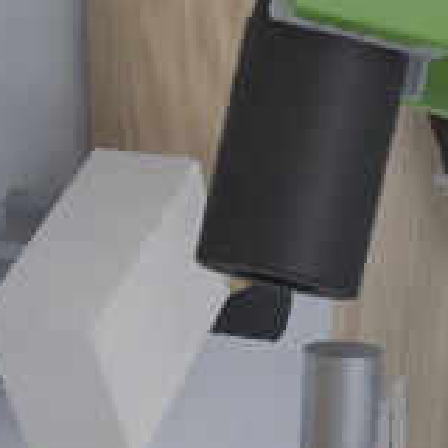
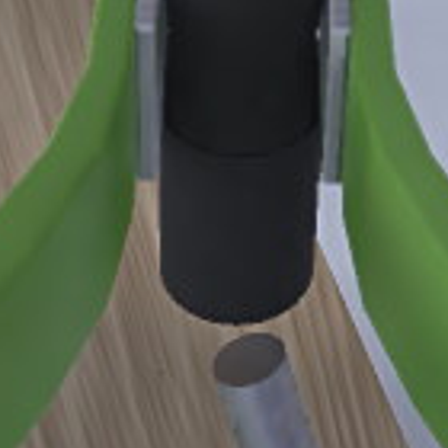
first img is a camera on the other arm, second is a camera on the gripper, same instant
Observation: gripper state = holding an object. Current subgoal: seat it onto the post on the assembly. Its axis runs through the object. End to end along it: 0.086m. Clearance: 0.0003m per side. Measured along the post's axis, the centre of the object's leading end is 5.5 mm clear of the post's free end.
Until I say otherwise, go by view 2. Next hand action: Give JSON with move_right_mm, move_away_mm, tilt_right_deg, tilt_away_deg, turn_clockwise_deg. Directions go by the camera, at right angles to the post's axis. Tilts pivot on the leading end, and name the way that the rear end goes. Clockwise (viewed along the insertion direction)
{"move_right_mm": -1.6, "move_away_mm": -5.8, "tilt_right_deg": -13, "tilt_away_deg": 14, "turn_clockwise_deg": 0}

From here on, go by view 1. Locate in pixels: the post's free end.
(343, 349)

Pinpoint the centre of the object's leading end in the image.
(276, 280)

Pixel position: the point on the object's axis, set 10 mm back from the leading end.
(301, 163)

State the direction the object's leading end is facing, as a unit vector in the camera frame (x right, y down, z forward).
[-0.21, 0.98, 0.02]

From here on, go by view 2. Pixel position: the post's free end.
(248, 359)

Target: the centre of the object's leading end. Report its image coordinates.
(236, 265)

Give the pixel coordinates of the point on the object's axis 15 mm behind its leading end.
(240, 143)

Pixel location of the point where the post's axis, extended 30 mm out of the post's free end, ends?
(155, 74)

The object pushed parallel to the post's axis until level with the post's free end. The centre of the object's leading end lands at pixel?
(252, 313)

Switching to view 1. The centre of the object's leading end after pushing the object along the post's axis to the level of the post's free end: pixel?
(273, 345)
